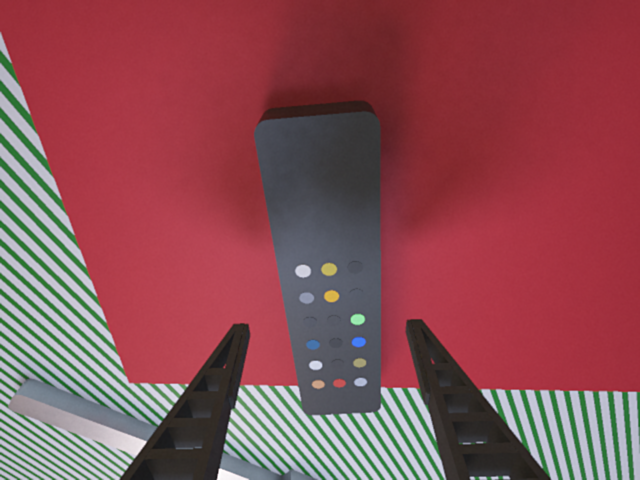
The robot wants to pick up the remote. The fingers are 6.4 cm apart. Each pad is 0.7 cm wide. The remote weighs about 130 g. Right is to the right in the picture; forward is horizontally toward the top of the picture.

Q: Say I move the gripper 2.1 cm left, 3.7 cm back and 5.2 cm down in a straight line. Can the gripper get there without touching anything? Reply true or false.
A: false
